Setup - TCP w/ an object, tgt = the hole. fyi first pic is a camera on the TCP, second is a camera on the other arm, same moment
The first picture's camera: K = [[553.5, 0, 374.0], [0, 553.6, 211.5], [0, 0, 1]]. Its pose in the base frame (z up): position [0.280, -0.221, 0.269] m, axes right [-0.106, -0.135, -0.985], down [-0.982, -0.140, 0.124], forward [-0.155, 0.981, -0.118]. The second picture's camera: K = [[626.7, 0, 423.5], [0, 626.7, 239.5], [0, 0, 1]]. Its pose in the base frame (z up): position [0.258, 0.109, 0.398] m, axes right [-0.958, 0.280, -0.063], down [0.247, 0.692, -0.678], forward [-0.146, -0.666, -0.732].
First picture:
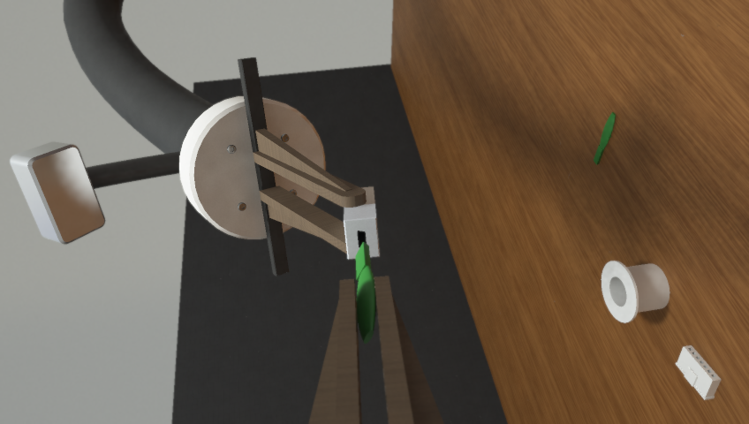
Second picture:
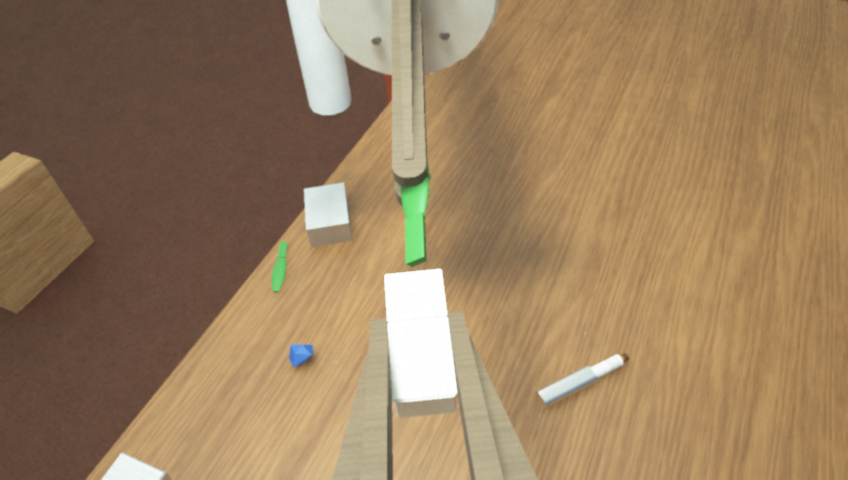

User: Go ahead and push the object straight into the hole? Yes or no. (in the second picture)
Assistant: No. Swing the object's tail end 3° left, pivoting on its tip. Roll it 31° counterclockwise, as seen from its tail end. Shift the object 1.5 mm left. Then slide it straight in.
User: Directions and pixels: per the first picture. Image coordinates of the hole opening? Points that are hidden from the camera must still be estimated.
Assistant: (361, 238)
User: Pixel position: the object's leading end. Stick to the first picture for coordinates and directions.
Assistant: (362, 250)
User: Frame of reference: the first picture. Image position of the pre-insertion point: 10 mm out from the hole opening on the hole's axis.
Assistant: (362, 249)
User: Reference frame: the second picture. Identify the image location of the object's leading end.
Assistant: (416, 262)
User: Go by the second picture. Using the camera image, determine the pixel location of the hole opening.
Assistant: (414, 282)
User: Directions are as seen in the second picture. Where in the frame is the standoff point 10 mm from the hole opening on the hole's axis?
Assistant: (411, 255)
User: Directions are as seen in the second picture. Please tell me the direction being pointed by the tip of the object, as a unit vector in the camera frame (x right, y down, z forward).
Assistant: [0.03, 0.80, -0.60]
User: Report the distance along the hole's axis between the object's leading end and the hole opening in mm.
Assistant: 7.4 mm
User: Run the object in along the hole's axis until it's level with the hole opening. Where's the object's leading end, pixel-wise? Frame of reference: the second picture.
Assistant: (418, 282)
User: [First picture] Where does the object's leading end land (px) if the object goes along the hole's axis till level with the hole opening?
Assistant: (362, 242)
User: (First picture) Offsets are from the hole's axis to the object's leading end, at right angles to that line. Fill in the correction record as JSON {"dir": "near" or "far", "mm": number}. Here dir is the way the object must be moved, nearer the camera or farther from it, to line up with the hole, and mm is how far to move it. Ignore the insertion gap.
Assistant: {"dir": "near", "mm": 1.4}
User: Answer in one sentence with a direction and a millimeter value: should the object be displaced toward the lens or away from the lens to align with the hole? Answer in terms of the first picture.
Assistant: It should be displaced 1.4 mm toward the lens.
